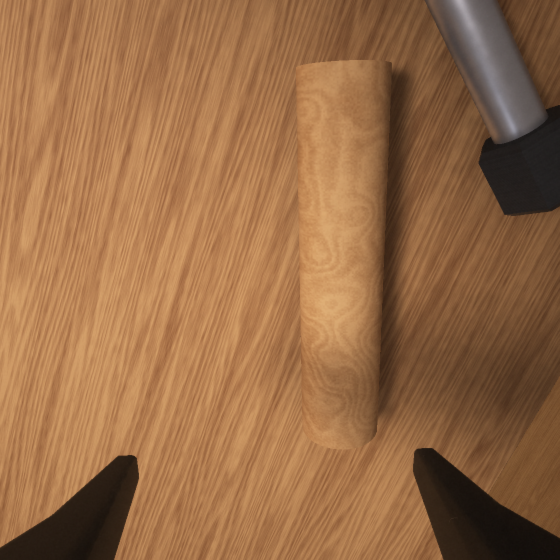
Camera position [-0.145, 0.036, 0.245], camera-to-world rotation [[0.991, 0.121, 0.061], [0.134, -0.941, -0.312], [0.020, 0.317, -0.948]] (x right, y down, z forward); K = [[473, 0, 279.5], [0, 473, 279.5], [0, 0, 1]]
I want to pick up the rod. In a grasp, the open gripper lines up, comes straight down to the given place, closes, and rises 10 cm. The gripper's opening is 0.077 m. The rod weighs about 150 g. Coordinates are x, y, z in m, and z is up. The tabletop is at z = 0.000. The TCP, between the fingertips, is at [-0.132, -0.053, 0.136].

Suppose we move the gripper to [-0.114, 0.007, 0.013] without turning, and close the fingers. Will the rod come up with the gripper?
Yes.
